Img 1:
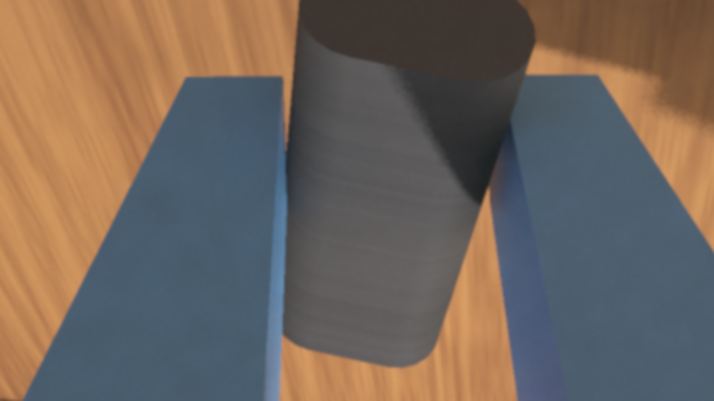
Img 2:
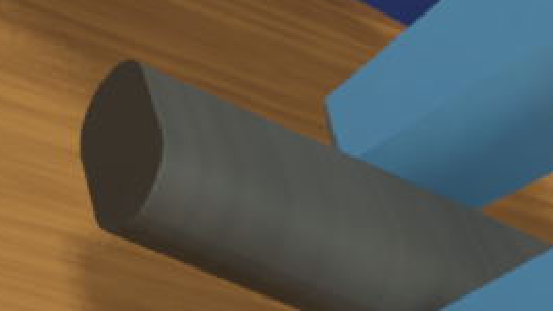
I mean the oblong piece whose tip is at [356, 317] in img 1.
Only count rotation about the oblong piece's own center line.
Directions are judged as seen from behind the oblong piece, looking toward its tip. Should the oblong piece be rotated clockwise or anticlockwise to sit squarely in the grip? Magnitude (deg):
11 degrees anticlockwise
